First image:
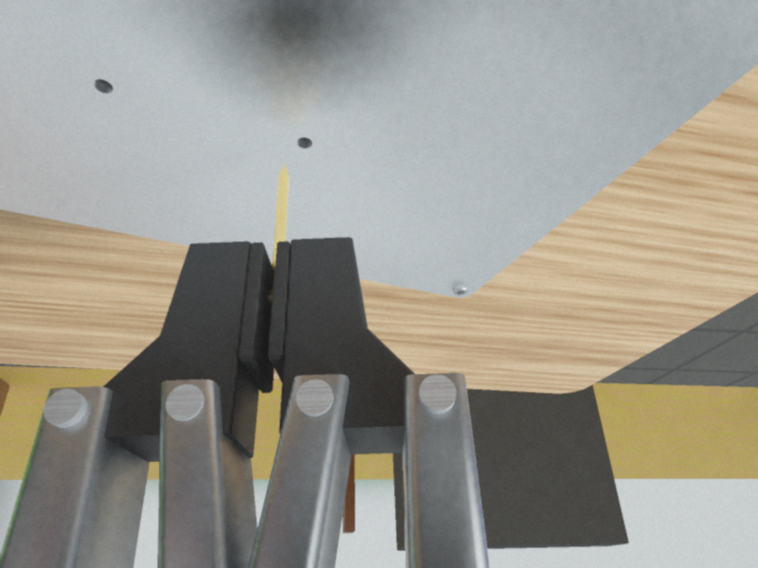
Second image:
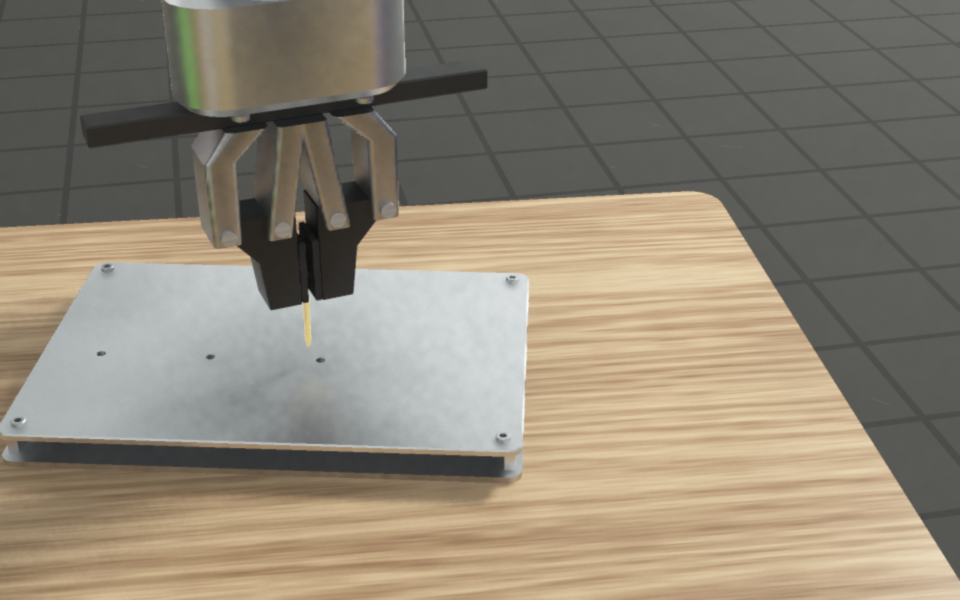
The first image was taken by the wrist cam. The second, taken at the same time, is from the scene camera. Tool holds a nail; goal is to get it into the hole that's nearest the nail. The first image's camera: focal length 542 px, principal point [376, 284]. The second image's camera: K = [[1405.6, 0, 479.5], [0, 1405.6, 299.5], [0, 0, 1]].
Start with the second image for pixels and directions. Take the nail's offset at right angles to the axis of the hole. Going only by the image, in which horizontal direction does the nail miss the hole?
Leftward

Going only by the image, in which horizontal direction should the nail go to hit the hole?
Rightward

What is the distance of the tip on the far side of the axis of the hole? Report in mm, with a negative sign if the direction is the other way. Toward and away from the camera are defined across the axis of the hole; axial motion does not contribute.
-1

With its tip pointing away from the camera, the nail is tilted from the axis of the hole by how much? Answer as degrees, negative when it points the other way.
+2

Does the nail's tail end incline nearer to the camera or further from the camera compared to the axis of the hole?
Nearer

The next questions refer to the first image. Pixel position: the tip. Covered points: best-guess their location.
[284, 164]

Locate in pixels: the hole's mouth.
[304, 142]

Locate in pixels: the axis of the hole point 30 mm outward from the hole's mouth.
[297, 285]

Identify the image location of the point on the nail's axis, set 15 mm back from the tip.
[280, 235]

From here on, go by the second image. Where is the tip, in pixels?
[308, 348]

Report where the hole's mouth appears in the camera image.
[320, 360]

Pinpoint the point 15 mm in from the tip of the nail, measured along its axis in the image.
[306, 306]

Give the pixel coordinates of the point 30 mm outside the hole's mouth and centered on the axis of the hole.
[315, 273]

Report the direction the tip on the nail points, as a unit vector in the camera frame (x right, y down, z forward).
[-0.02, 0.85, 0.53]

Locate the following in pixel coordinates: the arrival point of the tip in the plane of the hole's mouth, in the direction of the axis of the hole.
[309, 362]

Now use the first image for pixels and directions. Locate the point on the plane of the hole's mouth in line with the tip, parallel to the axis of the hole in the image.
[286, 143]
